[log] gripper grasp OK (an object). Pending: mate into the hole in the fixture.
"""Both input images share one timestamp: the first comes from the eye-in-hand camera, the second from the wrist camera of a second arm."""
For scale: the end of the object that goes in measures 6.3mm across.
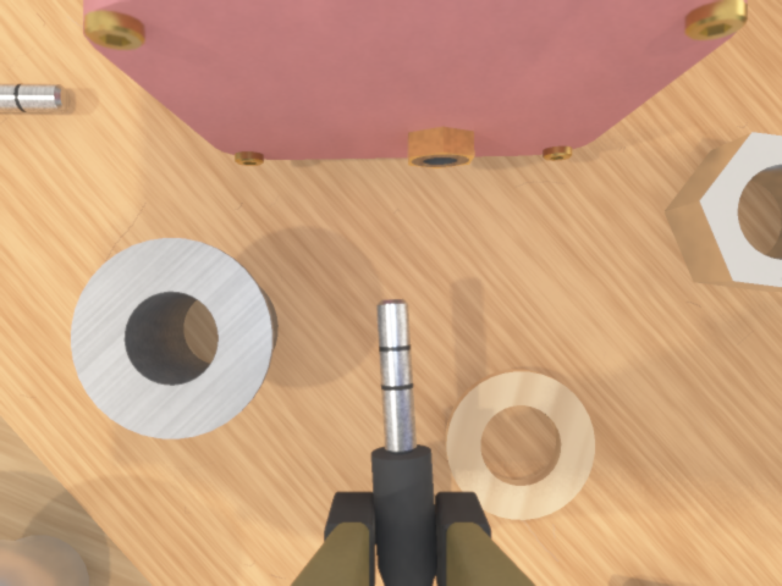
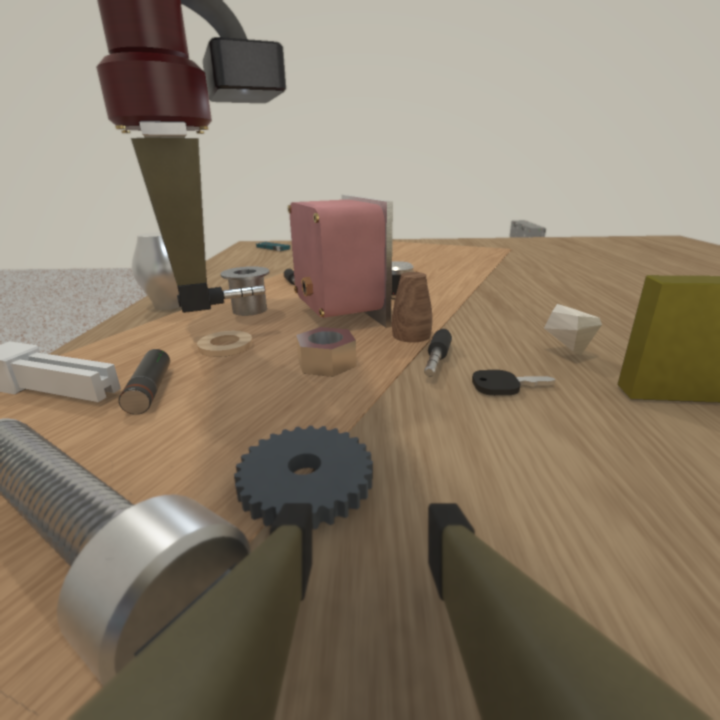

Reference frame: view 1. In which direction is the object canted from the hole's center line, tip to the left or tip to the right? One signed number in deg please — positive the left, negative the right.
2.4
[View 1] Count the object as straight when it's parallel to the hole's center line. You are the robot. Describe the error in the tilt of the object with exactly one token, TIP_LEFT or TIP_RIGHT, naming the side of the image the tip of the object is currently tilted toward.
TIP_LEFT
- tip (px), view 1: (392, 299)
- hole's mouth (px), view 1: (440, 161)
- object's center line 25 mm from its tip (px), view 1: (399, 426)
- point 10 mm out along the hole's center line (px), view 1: (441, 212)
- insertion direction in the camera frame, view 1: [-0.02, -1.00, 0.00]
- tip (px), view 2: (264, 289)
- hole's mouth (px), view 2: (304, 287)
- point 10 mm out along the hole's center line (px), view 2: (290, 288)
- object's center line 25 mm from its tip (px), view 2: (229, 294)
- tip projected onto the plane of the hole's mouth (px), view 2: (300, 285)
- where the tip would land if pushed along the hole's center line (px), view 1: (389, 162)
